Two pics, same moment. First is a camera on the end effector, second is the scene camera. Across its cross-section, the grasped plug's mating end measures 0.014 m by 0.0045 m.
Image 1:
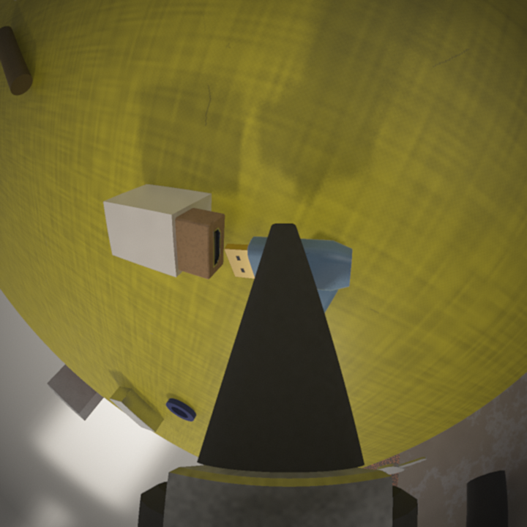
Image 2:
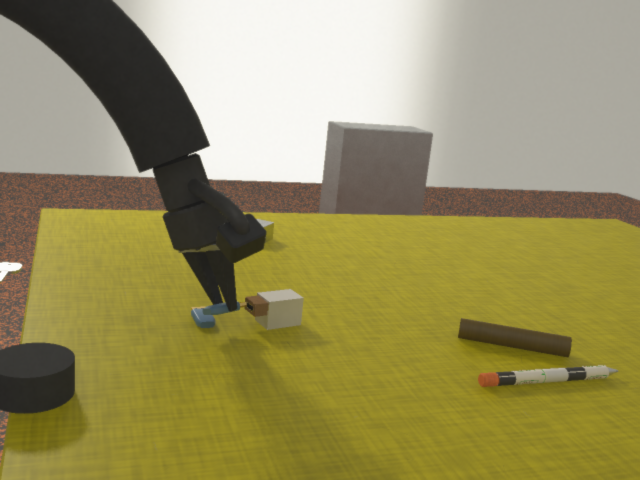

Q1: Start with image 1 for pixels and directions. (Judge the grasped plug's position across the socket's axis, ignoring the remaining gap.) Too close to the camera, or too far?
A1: Too close.
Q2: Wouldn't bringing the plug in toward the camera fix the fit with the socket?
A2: No
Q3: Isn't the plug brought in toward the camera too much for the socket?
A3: Yes
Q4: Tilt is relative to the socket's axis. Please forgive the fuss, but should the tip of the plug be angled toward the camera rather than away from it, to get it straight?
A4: Yes
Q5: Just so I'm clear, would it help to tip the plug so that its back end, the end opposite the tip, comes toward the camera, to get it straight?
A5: No
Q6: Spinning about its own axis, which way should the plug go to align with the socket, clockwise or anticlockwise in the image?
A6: It should go clockwise.
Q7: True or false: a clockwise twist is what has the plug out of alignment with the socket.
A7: False
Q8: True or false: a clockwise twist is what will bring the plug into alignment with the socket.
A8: True
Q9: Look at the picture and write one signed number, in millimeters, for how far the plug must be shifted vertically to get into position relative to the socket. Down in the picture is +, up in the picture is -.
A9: -3 mm
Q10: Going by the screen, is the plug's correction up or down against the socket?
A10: The correction is up on the screen.
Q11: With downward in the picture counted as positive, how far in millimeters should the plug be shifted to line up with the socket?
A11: -3 mm
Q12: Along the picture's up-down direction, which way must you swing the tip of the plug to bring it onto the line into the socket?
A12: Upward
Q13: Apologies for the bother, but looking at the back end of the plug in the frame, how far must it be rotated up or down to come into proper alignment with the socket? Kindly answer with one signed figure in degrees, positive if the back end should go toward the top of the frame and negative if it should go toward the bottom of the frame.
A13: -9.6°
